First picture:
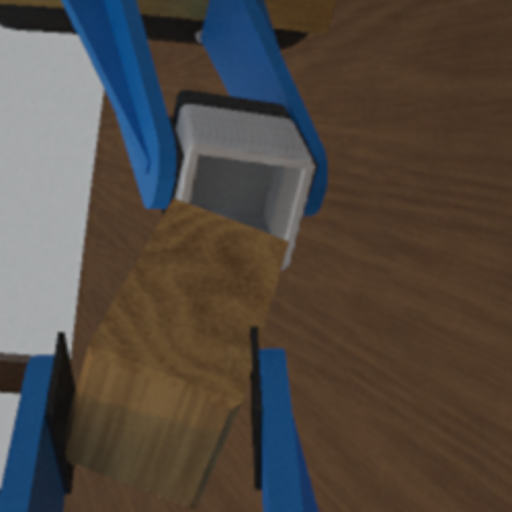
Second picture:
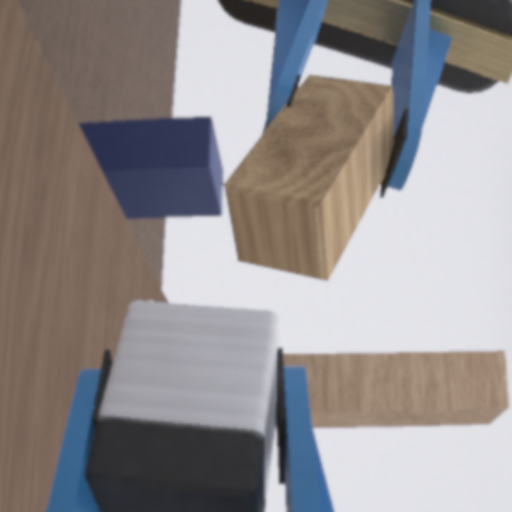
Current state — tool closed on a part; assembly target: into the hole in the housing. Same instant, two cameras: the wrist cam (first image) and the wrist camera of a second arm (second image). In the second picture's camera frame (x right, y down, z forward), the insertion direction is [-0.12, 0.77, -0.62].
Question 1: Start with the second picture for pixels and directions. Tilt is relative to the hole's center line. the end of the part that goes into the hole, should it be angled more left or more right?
right

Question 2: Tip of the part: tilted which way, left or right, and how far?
18° to the left

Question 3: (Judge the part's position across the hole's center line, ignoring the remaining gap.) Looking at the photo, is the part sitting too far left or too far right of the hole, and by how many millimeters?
Too far right, 8.5 mm

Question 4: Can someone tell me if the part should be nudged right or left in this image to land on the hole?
It should be nudged left.

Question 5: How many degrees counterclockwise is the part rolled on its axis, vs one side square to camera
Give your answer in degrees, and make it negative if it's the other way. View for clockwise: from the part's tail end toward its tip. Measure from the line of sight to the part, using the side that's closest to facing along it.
-30

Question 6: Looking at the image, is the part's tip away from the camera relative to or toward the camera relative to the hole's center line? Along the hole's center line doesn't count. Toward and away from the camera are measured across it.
Toward

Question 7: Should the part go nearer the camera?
No

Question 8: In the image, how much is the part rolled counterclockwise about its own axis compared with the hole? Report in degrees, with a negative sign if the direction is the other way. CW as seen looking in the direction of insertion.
-6

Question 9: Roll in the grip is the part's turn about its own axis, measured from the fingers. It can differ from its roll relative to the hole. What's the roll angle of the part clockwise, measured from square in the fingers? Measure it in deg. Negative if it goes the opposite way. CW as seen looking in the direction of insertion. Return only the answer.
+19
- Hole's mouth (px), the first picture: (241, 210)
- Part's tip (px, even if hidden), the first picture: (214, 266)
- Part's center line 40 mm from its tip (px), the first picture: (155, 406)
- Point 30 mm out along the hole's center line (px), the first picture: (265, 287)
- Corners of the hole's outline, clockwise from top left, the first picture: (200, 155), (303, 170), (279, 260), (181, 249)
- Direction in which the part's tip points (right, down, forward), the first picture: [0.19, -0.50, 0.85]
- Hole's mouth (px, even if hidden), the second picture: (208, 350)
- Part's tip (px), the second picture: (274, 236)
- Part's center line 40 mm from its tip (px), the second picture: (344, 129)
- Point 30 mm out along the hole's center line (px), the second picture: (232, 229)
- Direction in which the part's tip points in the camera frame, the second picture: [-0.41, 0.69, -0.59]
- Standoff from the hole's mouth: 27.4 mm
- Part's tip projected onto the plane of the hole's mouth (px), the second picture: (258, 349)
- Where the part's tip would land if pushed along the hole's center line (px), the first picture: (199, 197)
